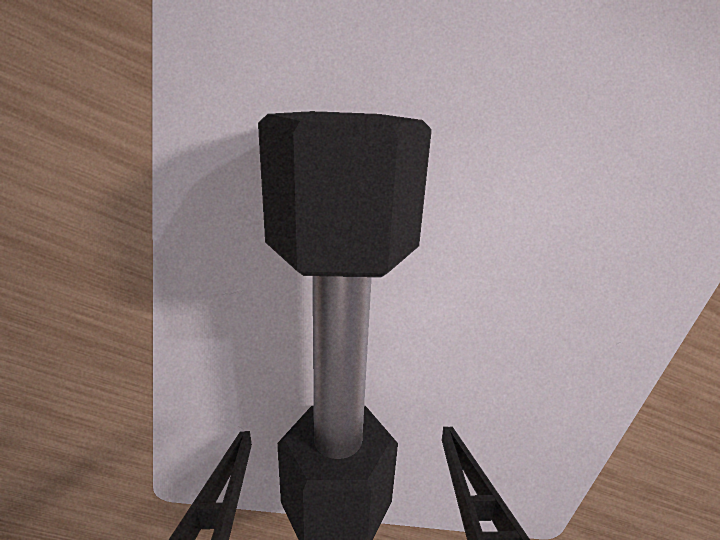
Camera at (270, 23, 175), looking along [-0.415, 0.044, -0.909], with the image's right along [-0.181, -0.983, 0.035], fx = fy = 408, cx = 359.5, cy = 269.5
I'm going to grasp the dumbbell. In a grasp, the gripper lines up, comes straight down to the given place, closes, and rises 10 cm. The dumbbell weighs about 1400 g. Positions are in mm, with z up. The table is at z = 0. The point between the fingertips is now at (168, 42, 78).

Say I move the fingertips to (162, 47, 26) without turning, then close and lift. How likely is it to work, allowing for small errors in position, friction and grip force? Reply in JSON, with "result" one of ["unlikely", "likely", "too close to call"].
{"result": "too close to call"}

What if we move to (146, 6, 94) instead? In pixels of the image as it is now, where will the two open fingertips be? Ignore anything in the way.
(375, 512) and (575, 506)

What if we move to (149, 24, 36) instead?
(324, 385) and (467, 383)

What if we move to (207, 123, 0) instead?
(91, 272) and (227, 271)

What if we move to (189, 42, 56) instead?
(246, 344) and (422, 341)
